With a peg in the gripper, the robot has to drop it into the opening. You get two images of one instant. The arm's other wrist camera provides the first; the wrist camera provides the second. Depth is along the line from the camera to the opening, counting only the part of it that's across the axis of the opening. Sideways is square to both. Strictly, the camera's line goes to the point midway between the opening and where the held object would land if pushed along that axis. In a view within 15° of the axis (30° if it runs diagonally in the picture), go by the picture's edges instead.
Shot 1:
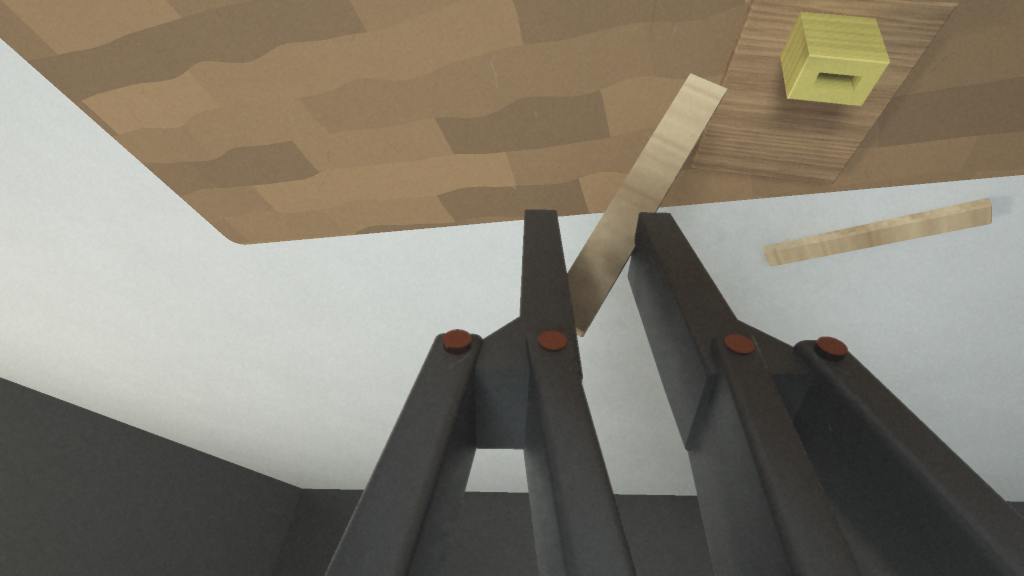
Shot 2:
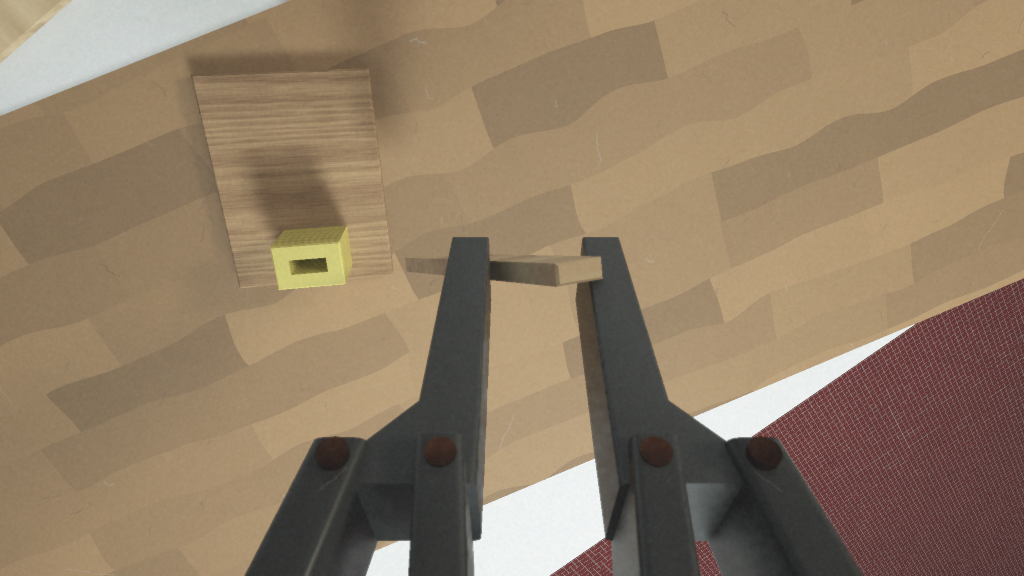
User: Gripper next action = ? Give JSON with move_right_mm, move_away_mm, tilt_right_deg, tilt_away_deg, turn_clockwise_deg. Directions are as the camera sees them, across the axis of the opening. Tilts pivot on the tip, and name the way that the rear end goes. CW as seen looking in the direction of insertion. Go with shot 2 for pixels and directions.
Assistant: {"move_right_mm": -32.8, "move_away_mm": 13.2, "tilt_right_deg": -16, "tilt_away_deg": 22, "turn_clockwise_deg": -2}

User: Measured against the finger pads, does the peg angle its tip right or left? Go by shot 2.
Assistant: Left
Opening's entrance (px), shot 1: [836, 81]
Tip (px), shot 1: [707, 85]
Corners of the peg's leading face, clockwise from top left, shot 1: [692, 73], [725, 87], [722, 96], [689, 82]
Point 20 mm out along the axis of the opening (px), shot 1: [848, 130]
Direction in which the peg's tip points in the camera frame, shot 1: [0.52, -0.81, 0.25]
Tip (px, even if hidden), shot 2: [421, 262]
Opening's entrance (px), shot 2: [308, 266]
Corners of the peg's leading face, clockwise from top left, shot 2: [405, 258], [435, 255], [436, 265], [407, 269]
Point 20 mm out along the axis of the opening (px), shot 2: [295, 288]
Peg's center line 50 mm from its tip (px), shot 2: [500, 266]
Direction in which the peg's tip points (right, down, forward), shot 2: [-0.51, -0.06, 0.86]
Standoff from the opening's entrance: 6.8 mm
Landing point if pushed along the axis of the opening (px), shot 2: [421, 255]
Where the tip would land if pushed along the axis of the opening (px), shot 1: [706, 70]

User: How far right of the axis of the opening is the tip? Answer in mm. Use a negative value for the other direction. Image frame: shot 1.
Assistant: -31.6

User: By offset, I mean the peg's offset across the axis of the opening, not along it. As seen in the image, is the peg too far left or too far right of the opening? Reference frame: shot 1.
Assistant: Too far left
